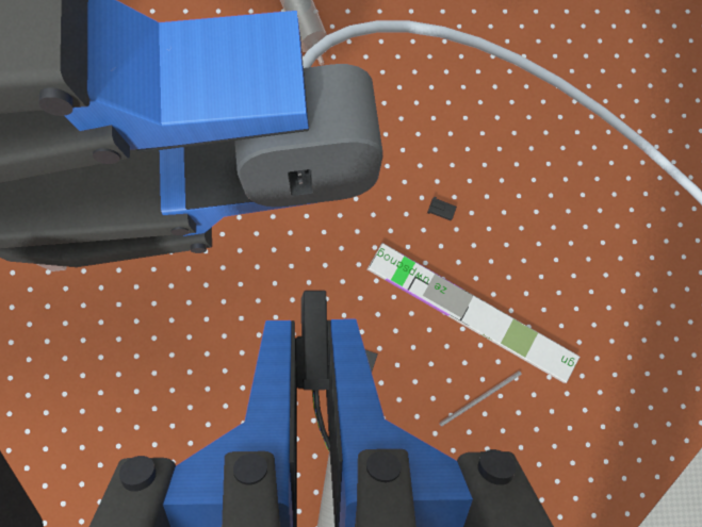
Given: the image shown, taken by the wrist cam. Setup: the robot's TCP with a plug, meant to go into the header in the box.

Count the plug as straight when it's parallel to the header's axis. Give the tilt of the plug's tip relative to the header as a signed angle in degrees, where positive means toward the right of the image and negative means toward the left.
+5°

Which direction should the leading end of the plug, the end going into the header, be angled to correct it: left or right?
left

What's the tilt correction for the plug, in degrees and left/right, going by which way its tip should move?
5° left

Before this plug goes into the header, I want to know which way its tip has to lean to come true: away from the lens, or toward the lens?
Away from the lens

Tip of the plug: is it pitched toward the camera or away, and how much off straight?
Toward, 5°

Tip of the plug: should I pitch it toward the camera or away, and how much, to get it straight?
Away, 5°
